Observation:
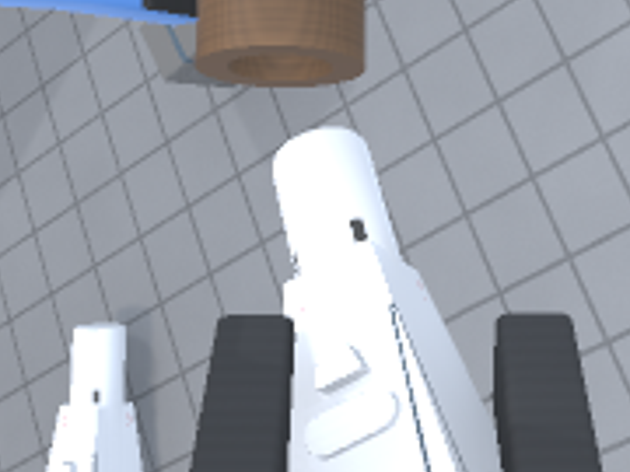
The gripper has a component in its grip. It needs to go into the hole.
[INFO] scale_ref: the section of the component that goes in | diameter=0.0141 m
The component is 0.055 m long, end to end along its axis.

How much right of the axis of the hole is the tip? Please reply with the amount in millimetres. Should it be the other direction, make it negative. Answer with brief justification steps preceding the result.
Tip at (319, 155), hole at (280, 68)
Gap along the axis ≈ 13.5 mm
Pushed straight in, it lands at (320, 64)
Its miss has a component of 40.0 px right
Scale that way ≈ 6.74 px/mm
Offset = 40.0 / 6.74 = 5.9 mm
Answer: 5.9
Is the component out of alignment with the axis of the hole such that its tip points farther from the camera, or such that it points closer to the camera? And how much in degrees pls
Farther, 25 degrees
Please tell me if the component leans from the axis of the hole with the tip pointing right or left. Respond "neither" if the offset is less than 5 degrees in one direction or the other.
Left
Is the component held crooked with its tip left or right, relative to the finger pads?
Left
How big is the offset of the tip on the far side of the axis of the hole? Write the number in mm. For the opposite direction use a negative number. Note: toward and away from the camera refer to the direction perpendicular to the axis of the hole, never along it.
-2.4
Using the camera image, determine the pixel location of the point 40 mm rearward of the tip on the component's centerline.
(389, 421)
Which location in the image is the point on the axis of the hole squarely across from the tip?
(278, 158)
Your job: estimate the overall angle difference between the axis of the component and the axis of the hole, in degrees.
27 degrees
